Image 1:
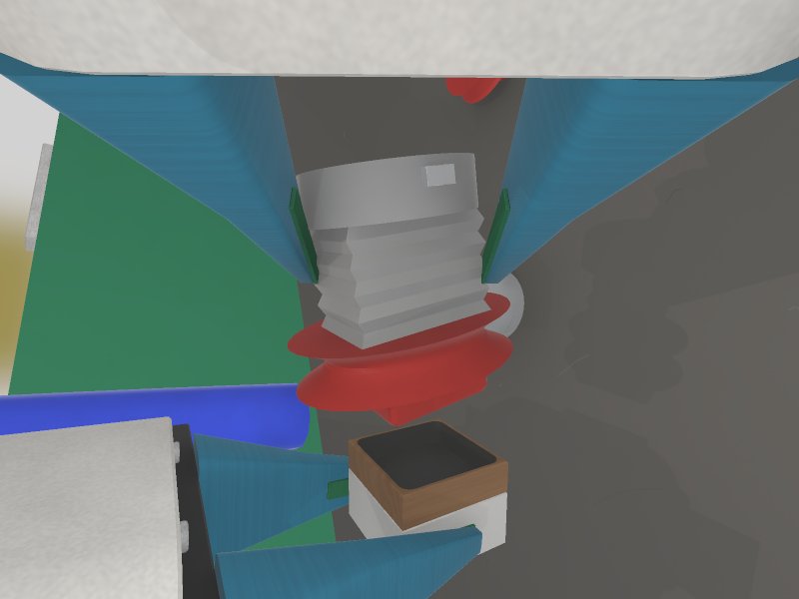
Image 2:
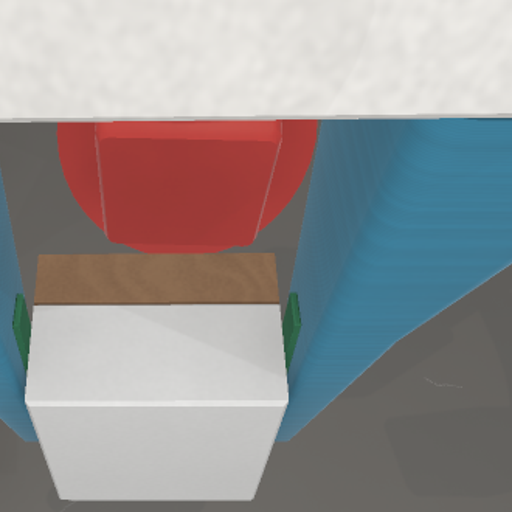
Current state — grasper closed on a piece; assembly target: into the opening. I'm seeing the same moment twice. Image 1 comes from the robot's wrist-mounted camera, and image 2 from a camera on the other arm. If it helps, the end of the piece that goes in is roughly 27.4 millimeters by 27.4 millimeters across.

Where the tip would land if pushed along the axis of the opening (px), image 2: (186, 297)
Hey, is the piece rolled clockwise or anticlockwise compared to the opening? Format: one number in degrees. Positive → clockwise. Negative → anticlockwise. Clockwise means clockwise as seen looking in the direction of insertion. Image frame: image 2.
-0.8
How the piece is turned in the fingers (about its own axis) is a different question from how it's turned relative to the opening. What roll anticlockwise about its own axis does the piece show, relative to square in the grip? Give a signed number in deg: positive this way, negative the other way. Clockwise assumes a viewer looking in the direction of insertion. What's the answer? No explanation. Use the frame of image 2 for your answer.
30.5
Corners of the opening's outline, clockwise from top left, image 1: (353, 440), (438, 419), (501, 460), (404, 492)
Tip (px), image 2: (183, 198)
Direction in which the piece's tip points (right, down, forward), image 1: [0.12, 0.97, 0.23]
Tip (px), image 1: (413, 389)
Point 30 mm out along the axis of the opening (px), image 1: (425, 344)
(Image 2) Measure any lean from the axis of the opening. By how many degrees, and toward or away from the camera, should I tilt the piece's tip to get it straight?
9.2 degrees, toward the camera.
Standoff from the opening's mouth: 20.1 mm
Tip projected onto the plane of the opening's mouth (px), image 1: (413, 462)
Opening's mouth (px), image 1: (424, 449)
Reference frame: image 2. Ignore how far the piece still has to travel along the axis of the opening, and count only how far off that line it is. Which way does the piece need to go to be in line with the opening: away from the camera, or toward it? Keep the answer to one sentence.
It needs to go away from the camera.
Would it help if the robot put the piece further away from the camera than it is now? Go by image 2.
Yes
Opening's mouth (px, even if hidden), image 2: (156, 323)
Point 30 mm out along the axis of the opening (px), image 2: (156, 184)
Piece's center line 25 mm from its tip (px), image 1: (401, 295)
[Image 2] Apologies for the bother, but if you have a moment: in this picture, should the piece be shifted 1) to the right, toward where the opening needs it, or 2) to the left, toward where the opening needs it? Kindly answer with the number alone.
2
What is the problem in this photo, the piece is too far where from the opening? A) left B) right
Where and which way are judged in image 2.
B
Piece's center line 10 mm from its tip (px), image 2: (184, 146)
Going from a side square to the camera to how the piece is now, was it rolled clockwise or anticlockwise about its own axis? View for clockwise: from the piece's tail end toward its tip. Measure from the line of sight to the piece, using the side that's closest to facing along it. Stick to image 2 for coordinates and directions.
Anticlockwise
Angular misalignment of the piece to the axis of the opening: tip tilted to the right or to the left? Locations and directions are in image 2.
Left
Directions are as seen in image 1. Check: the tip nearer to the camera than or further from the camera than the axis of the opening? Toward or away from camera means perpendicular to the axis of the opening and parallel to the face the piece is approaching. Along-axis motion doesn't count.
Nearer
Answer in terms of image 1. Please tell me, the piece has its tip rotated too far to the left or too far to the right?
Too far to the right.
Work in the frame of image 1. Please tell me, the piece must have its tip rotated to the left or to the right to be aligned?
To the left.
